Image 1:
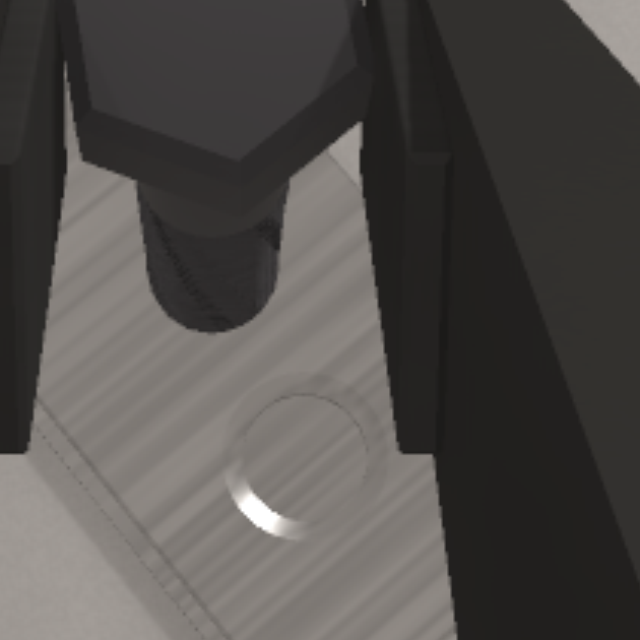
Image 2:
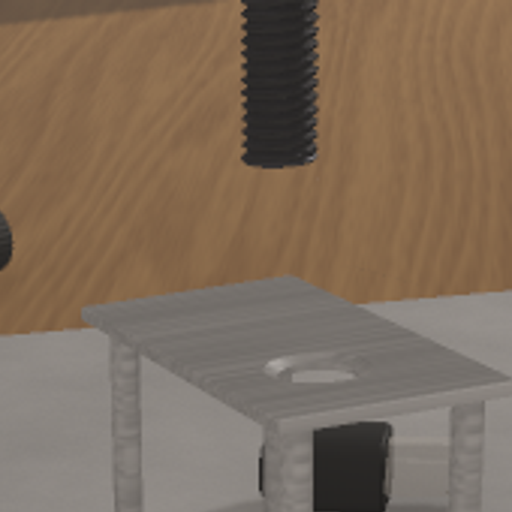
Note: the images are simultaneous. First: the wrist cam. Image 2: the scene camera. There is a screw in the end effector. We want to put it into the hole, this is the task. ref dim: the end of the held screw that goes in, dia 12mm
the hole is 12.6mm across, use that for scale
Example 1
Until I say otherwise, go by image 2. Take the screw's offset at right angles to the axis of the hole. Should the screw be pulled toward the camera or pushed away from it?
pulled
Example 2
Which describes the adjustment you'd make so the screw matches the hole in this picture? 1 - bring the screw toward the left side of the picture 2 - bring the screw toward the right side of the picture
2
